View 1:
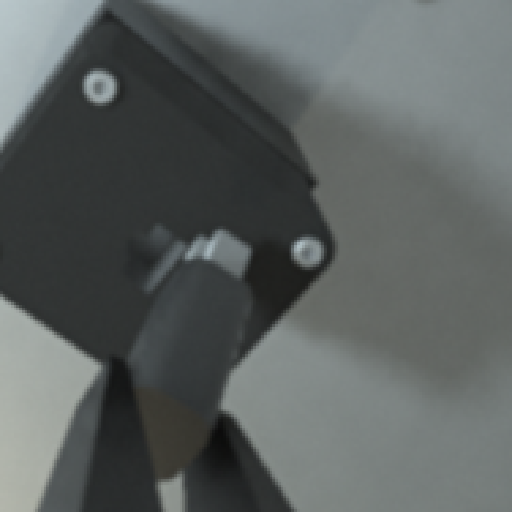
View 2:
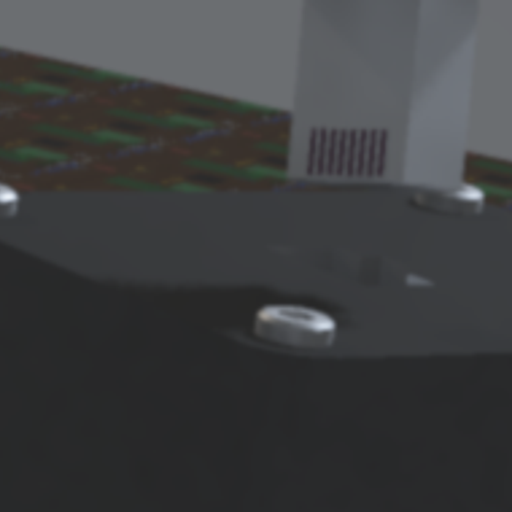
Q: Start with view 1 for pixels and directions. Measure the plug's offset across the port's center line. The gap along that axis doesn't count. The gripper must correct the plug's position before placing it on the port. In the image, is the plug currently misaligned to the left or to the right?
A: To the right

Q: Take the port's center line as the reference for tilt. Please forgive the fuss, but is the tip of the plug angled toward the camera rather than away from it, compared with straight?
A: Yes

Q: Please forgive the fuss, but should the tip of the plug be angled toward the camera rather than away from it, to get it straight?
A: No

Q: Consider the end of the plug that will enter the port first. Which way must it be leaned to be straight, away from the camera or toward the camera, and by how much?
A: Away from the camera, 5.7°

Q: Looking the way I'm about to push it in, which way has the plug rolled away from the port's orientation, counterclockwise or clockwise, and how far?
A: Counterclockwise, 6.7°.

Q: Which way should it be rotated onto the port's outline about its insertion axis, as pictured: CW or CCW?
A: CW

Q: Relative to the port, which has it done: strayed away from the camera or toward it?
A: toward

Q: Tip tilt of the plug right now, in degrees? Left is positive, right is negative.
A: -13.4°

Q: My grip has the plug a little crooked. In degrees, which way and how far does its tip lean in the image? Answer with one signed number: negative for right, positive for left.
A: -13.4°
